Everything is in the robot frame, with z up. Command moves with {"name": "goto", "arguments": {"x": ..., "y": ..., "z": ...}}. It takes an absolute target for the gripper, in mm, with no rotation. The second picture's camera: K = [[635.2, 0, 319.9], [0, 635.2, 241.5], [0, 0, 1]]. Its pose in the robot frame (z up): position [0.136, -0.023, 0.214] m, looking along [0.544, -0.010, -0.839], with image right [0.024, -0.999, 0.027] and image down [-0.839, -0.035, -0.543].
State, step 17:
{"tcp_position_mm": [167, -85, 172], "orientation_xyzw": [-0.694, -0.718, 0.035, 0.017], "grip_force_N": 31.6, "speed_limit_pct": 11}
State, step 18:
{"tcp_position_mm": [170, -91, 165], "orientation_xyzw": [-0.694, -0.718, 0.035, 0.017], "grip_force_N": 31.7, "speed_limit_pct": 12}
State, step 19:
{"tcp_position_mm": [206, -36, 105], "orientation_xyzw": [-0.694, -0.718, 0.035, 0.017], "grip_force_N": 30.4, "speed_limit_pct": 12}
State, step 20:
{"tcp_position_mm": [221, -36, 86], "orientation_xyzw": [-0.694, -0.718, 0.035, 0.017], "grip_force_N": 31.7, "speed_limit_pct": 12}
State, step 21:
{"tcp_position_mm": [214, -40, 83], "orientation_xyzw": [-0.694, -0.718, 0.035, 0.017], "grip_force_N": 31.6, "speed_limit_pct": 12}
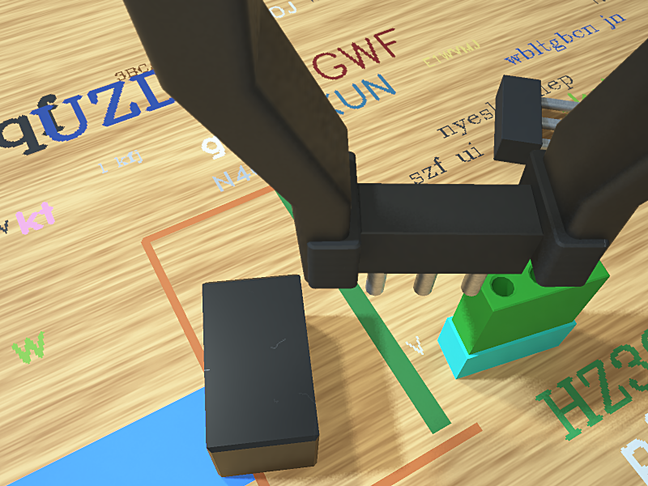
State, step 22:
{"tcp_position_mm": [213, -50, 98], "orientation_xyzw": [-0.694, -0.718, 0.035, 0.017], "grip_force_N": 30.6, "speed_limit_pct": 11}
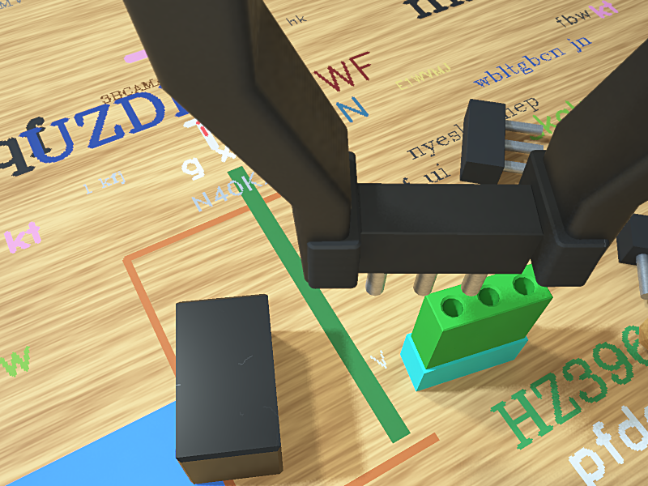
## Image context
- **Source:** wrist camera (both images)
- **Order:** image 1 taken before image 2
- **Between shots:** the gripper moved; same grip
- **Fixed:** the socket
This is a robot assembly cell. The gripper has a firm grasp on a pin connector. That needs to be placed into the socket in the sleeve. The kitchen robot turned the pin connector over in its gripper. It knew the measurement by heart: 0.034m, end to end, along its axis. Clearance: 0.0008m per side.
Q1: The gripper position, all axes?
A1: [213, -50, 98]
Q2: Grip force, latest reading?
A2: 30.6 N
